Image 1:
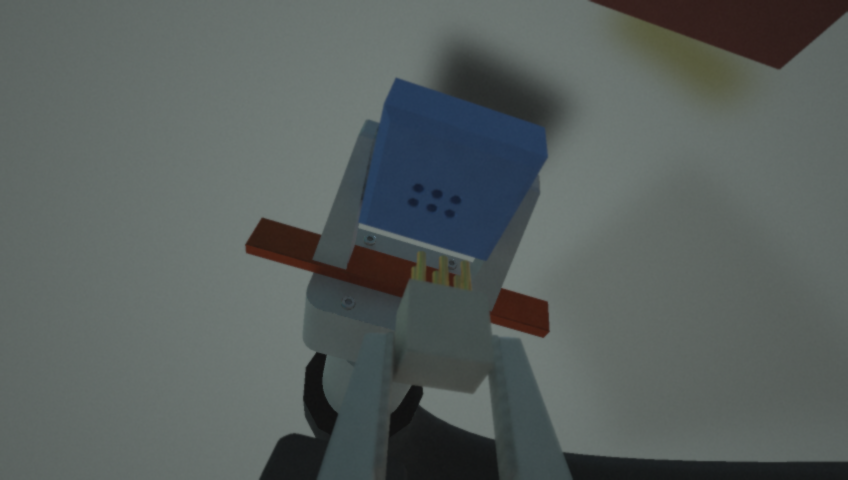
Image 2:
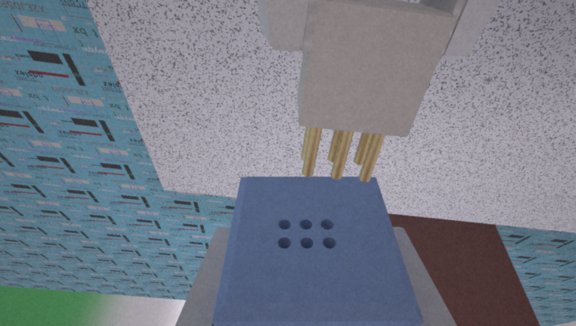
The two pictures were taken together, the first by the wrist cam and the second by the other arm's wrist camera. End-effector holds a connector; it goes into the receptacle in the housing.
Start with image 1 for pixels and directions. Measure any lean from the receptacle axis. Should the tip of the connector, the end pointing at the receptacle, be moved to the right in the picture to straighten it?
Yes
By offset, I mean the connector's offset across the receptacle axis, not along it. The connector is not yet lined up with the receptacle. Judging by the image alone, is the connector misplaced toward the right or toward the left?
Toward the right
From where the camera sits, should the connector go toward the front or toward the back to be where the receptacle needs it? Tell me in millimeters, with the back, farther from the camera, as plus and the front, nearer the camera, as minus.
-1.1 mm
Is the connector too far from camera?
Yes
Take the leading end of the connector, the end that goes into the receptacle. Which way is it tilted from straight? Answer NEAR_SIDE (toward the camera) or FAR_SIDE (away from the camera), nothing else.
FAR_SIDE
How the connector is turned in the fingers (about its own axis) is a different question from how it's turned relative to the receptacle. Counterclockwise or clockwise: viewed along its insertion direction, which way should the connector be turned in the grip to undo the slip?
It should be turned counterclockwise in the grip.
